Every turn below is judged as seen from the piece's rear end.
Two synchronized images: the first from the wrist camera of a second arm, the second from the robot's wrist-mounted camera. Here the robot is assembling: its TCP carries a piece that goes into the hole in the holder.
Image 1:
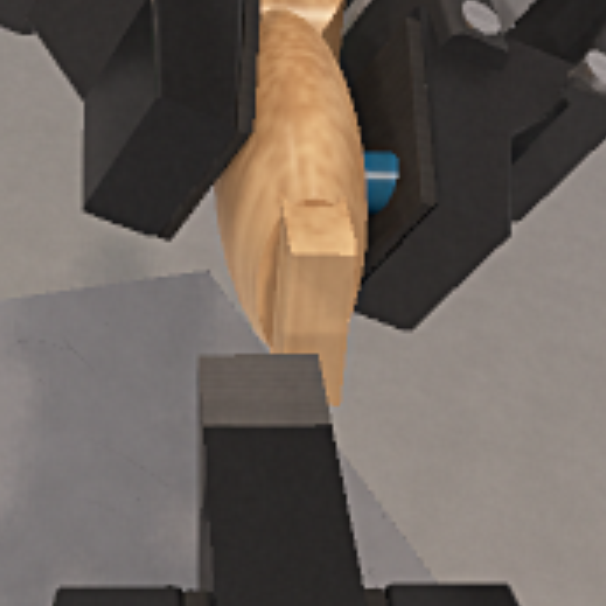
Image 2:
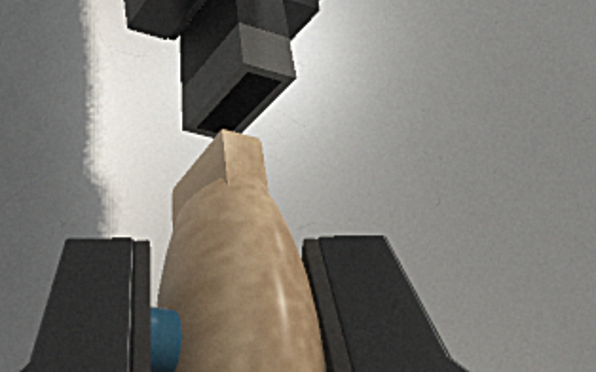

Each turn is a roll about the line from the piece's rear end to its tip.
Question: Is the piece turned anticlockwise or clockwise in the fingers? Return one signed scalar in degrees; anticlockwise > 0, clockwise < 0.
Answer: -22
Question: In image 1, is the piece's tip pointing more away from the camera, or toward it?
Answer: Toward
